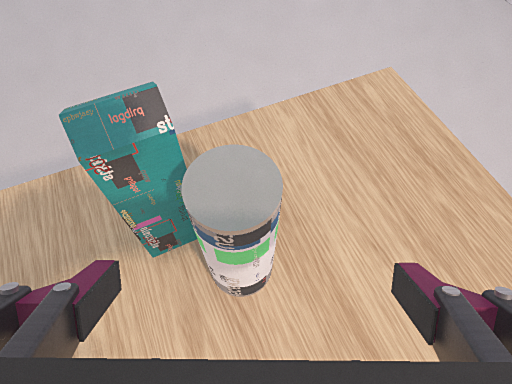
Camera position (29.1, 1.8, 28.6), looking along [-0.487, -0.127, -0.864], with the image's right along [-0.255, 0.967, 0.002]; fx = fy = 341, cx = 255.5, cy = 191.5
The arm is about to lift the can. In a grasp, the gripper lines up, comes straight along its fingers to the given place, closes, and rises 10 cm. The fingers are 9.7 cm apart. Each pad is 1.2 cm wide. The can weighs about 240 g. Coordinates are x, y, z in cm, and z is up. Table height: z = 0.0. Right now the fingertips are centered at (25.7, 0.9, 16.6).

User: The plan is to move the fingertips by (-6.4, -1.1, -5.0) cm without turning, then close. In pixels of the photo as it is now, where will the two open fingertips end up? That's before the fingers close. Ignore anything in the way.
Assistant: (181, 189) and (349, 191)

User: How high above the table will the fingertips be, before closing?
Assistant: 11.6 cm

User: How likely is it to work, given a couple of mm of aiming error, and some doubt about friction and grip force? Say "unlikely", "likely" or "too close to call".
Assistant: likely

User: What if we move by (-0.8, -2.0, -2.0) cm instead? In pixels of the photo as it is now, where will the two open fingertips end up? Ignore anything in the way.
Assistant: (101, 259) and (328, 261)

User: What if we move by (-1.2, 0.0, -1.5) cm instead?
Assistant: (146, 257) and (381, 259)

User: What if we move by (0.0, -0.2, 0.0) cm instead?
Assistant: (115, 273) and (386, 275)
